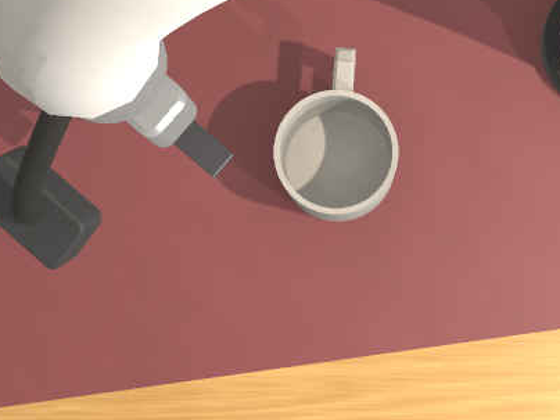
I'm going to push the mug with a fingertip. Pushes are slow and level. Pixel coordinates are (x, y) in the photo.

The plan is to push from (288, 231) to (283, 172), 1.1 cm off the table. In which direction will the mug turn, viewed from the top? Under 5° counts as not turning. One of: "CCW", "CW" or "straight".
CW
